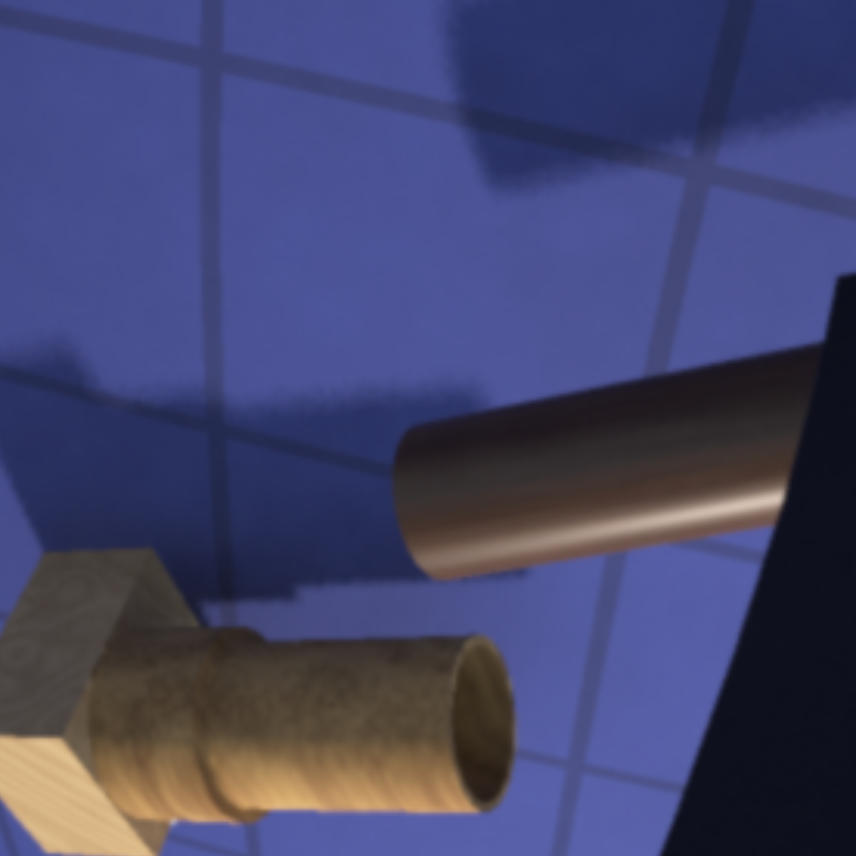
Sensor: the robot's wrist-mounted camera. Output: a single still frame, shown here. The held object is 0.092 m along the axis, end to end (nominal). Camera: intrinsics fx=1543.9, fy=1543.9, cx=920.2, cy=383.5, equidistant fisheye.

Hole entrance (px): (483, 723)
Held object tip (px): (433, 501)
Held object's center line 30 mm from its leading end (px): (708, 450)
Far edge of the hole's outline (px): (512, 717)
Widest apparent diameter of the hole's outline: 158 px
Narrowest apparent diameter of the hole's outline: 61 px
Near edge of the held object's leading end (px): (393, 497)
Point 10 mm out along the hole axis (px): (557, 722)
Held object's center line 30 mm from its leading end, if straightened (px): (720, 483)
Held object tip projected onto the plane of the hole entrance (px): (332, 507)
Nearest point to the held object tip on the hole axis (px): (571, 721)

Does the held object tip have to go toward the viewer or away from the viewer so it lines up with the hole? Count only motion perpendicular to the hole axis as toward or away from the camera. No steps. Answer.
Away

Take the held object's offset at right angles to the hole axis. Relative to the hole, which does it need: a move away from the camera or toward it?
away

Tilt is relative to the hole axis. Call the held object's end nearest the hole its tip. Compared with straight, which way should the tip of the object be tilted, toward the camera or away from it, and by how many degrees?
Toward the camera, 5.6°

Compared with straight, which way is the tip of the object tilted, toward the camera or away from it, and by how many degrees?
Away from the camera, 5.6°

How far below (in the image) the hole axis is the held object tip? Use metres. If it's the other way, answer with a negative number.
-0.0250

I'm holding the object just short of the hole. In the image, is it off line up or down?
up
